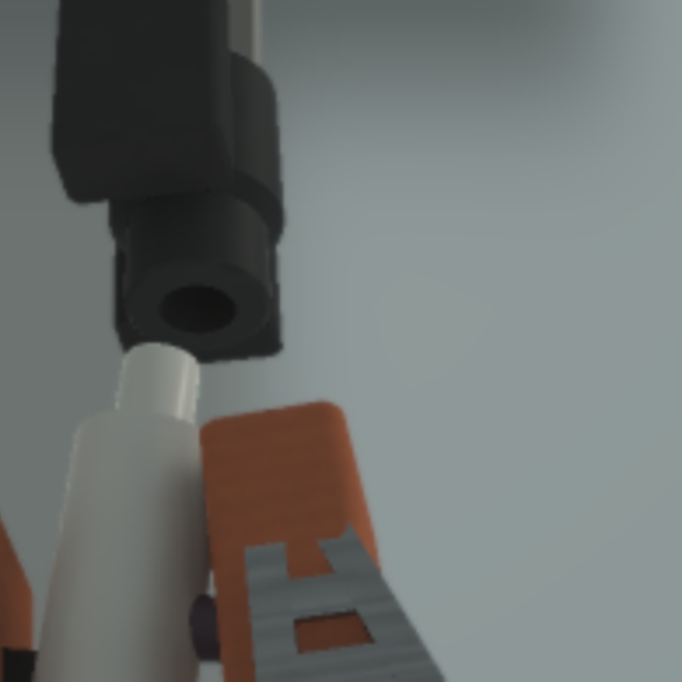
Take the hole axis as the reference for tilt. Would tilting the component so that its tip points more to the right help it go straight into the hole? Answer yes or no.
no
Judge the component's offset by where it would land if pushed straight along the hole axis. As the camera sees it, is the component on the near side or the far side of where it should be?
the near side
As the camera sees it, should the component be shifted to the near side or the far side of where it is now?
the far side
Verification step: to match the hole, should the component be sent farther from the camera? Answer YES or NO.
YES
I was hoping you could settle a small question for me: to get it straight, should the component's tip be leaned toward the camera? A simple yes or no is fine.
No
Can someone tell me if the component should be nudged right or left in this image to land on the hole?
It should be nudged right.
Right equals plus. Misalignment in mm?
-3 mm
